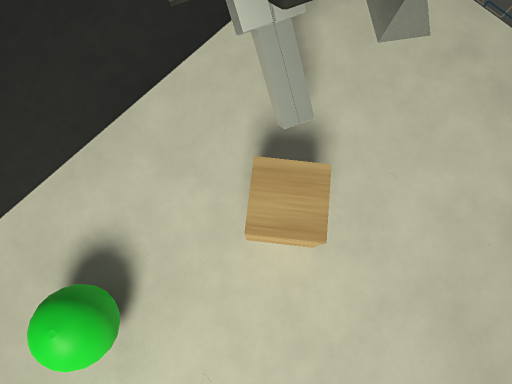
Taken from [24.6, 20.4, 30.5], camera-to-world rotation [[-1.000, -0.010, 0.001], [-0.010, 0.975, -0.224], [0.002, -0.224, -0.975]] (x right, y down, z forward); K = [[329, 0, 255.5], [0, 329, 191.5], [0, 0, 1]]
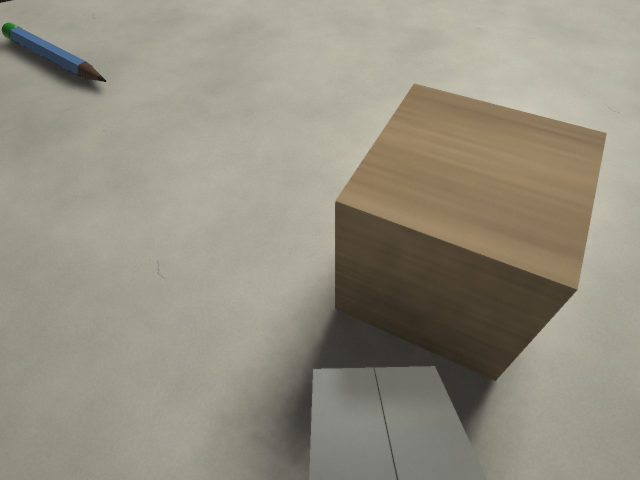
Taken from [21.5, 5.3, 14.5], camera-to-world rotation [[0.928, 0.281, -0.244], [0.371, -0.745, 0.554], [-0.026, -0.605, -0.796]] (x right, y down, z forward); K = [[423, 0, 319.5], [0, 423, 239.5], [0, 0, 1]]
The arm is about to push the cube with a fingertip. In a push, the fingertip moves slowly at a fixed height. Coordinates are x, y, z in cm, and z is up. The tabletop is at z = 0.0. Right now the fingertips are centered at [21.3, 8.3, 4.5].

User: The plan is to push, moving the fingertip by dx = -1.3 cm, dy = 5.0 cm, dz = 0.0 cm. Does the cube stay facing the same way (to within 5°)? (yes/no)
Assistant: no
